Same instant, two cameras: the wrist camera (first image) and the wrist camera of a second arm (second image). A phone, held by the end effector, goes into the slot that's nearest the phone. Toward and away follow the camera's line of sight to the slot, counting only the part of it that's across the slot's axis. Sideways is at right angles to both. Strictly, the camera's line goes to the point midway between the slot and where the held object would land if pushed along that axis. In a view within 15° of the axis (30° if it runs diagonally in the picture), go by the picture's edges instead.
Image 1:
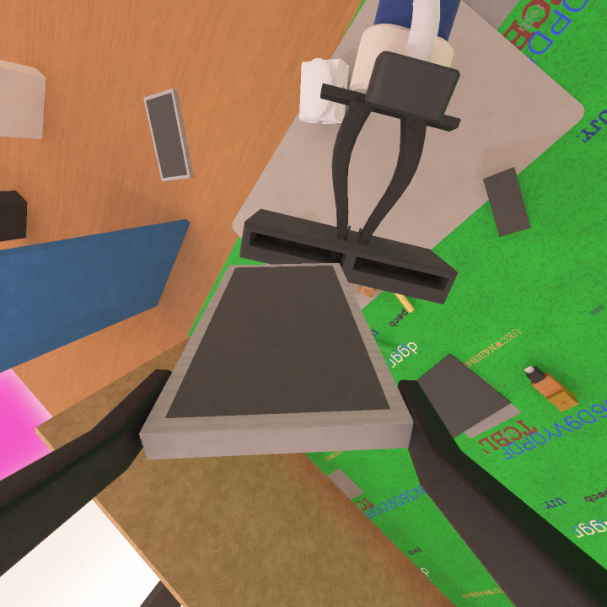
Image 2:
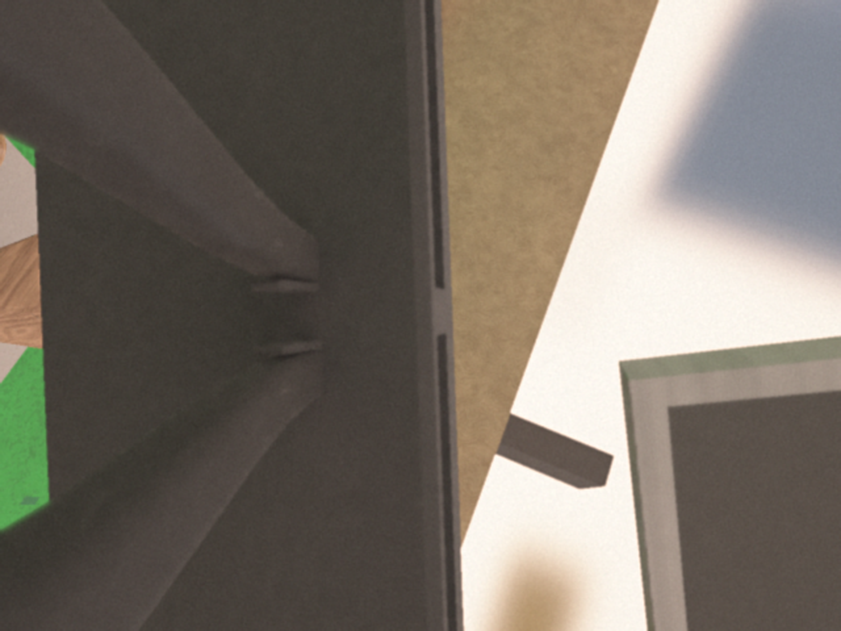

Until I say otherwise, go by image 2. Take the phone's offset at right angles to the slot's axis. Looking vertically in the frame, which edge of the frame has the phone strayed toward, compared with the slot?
The bottom edge
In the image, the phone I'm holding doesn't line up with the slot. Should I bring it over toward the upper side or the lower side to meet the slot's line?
upper
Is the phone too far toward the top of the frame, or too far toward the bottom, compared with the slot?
Too far toward the bottom
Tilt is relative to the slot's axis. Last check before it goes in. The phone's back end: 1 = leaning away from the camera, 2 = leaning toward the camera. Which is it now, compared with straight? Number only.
2
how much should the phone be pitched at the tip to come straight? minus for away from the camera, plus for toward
+3°
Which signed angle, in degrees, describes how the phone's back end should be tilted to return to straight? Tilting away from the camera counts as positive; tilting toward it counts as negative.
+3°
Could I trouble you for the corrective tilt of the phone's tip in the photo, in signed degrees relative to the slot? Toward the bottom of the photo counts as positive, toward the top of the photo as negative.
-5°
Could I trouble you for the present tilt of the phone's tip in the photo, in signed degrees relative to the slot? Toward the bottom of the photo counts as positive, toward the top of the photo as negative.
+5°
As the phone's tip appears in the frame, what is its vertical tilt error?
Tip tilted down
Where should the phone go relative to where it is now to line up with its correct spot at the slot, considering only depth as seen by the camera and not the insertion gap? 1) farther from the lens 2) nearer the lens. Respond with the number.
2
